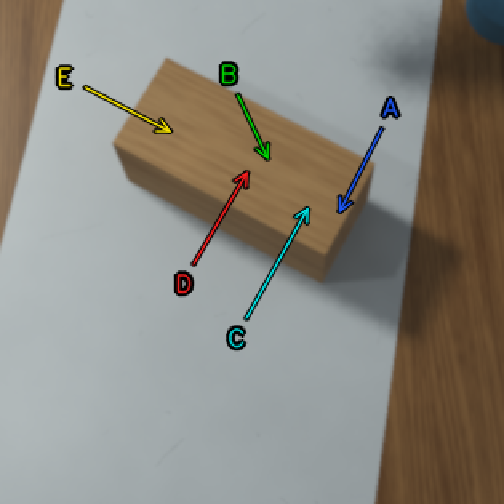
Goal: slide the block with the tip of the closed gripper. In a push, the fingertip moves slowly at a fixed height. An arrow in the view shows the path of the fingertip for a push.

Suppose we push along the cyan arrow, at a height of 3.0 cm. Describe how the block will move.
It slides, and turns counterclockwise by about 40° (seen from above).
